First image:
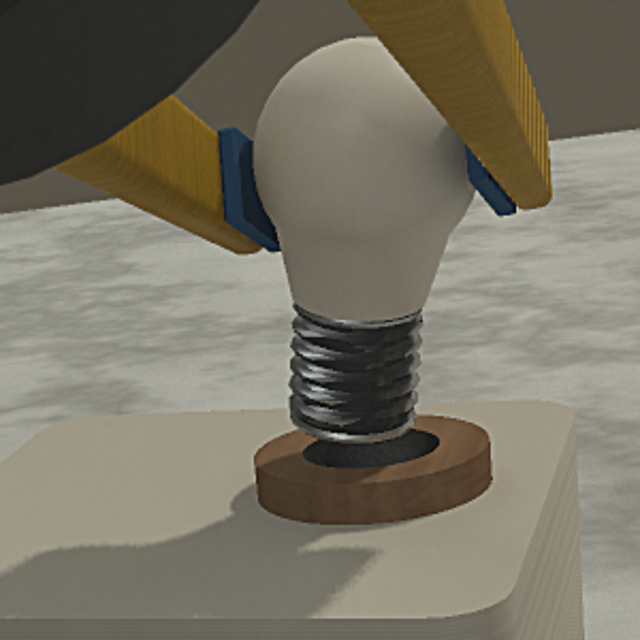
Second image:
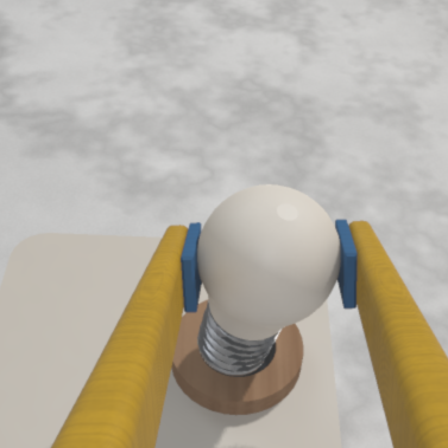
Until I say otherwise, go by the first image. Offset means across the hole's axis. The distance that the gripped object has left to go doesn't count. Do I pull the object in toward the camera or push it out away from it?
Push it out away from the camera, 3 mm.
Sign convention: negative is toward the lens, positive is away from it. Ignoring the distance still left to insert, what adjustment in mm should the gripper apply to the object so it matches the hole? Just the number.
3
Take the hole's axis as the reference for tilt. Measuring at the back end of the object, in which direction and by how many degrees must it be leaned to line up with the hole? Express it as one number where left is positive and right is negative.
+7.5°
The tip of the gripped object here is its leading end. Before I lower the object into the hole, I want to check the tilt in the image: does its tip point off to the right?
No
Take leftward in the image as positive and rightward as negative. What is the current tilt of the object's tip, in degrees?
7.5°
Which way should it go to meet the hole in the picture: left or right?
Right
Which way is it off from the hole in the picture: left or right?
Left
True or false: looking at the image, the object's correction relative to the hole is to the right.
True
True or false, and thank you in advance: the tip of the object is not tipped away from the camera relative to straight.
False
